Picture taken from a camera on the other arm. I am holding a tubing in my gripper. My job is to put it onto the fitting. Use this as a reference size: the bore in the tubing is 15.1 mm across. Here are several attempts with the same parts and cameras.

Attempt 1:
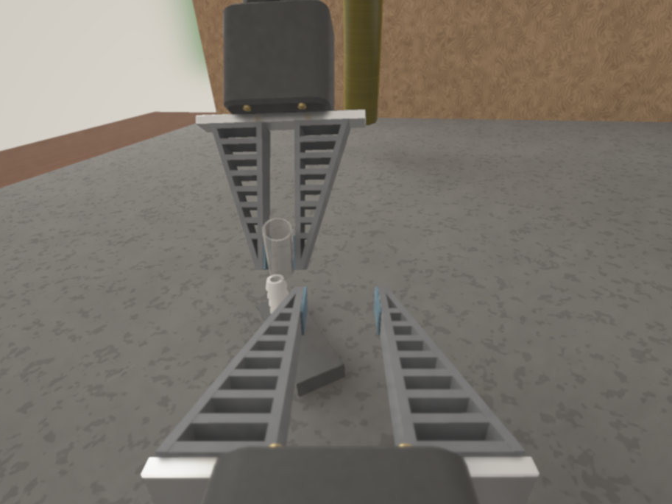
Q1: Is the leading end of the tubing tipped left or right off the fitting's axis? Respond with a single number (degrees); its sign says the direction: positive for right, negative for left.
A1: -1

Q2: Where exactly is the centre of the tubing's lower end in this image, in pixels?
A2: (282, 269)

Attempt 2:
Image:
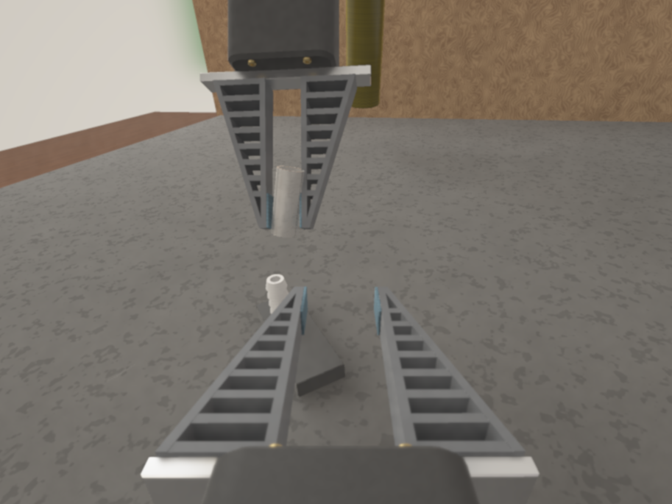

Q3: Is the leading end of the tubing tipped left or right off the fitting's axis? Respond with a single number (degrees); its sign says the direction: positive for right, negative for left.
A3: -13

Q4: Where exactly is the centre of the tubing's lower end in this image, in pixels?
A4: (284, 233)

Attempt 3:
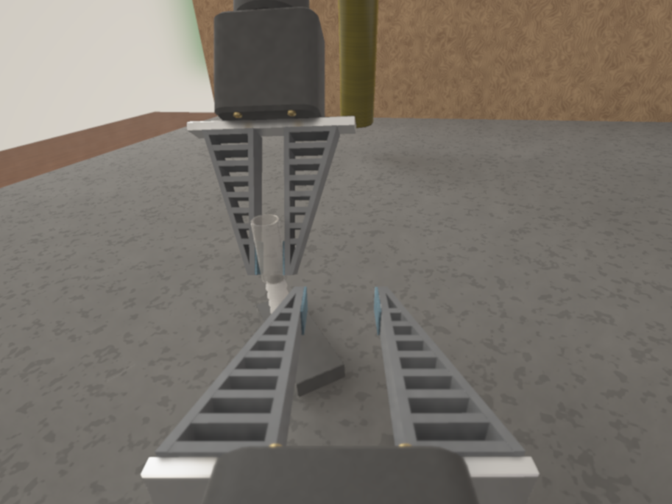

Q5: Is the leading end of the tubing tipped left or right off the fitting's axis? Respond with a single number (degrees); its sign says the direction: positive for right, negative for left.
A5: 0

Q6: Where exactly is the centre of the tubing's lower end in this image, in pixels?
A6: (274, 277)

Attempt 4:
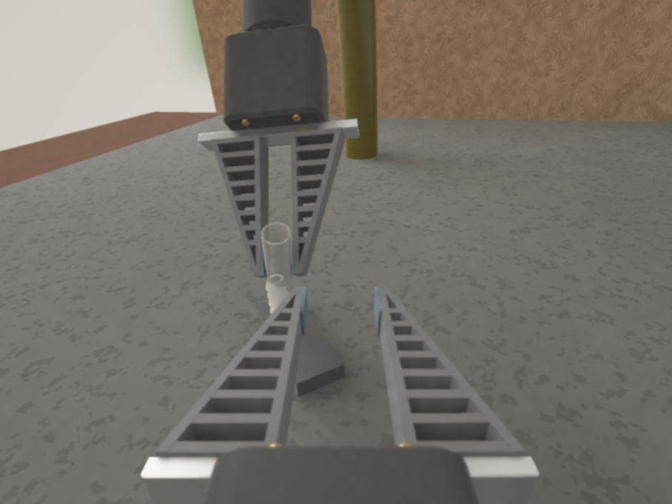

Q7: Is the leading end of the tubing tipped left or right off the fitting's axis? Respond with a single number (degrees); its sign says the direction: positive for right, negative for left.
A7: -2

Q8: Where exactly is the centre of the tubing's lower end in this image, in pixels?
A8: (280, 276)

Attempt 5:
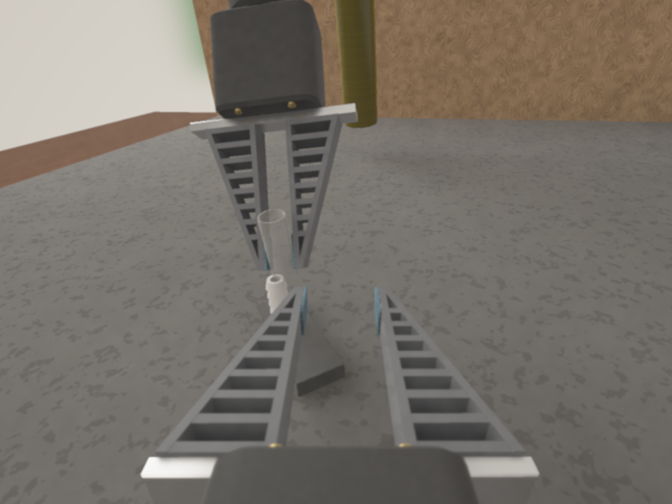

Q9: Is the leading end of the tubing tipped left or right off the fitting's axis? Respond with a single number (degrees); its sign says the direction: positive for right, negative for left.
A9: 4

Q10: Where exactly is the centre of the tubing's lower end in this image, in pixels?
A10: (284, 271)

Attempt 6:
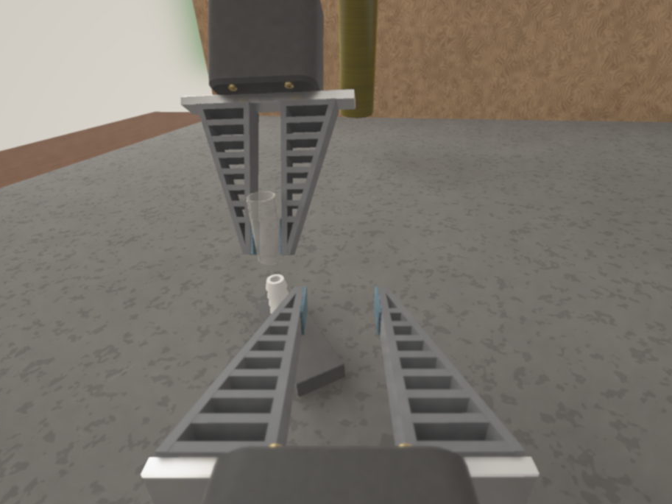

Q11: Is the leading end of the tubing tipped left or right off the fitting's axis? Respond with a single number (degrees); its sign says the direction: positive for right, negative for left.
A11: 0

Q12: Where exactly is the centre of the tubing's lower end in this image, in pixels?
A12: (271, 258)

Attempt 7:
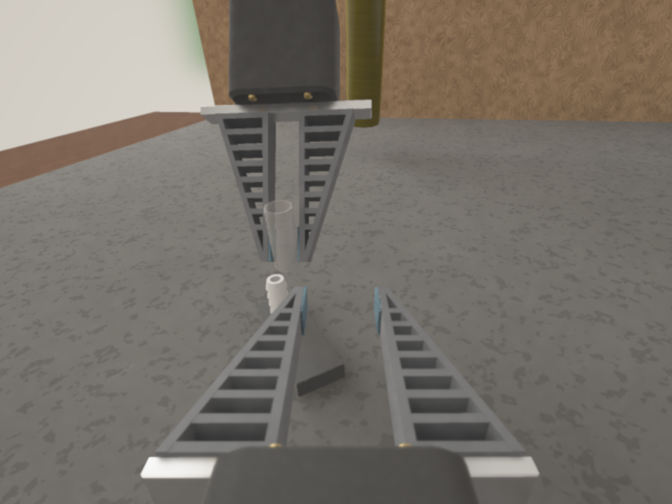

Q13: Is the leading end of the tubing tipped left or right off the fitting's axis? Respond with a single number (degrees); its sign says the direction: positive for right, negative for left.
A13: 1

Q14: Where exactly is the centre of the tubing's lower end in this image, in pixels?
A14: (288, 264)
